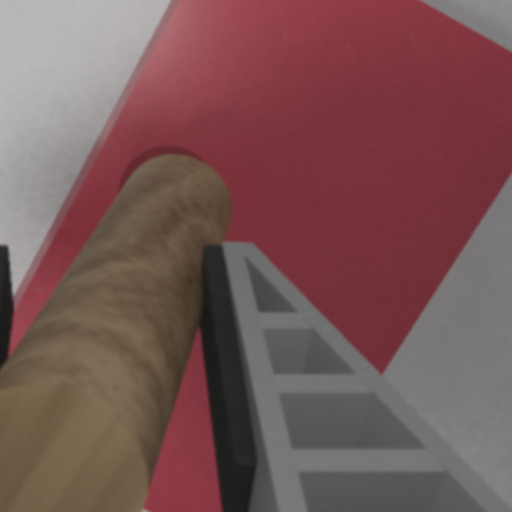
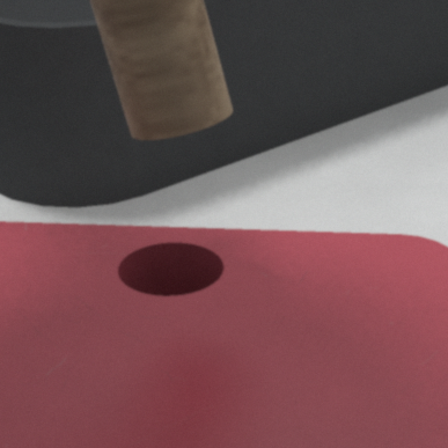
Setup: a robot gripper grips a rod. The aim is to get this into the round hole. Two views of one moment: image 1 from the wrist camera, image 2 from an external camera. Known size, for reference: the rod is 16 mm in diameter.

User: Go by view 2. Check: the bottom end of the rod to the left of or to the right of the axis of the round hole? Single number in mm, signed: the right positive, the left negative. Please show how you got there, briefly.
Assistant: Tip at (182, 122), round hole at (171, 268)
Gap along the axis ≈ 25.0 mm
Pushed straight in, it lands at (191, 262)
Its miss has a component of 20.8 px to the right
Scale that way ≈ 6.17 px/mm
Offset = 20.8 / 6.17 = 3.4 mm
Answer: 3.4
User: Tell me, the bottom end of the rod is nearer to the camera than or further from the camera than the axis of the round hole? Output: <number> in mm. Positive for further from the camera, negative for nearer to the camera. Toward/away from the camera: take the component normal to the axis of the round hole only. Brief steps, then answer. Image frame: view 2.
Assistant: View 2: tip at (182, 122), round hole at (171, 268)
View 1: tip at (176, 207), round hole at (167, 194)
Let g be the gap along the axis, d the offset away from view 2's camera, and s the offset to the right in view 2
s ≈ 3.4 mm
In view 2 it looks 22.3 mm out along the axis: 0.86 g + 0.51 d = 22.3
In view 1 it looks 0.7 mm across the axis (right is positive): -0.8 d + 0.6 s = 0.7
Solving: g = 24.9 mm, d = 1.7 mm
Answer: 1.7
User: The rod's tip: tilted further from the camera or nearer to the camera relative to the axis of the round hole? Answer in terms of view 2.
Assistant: Nearer
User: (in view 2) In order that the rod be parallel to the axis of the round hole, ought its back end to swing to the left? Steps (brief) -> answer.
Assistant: Tip at (182, 122)
10 mm back along its center line: (163, 58)
If it were straight, that would be at (177, 60)
The difference has a component of 14.1 px to the left
At about 6.76 px/mm, that's 14.1 / 6.76 = 2.1 mm
Its back end leans asin(2.1 / 10) = 12° that way, so its tip points to the right
Answer: No
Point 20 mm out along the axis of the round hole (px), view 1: (176, 223)
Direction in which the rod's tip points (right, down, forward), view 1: [0.25, -0.35, 0.91]
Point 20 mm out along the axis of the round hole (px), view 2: (162, 157)
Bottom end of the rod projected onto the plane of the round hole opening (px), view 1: (164, 173)
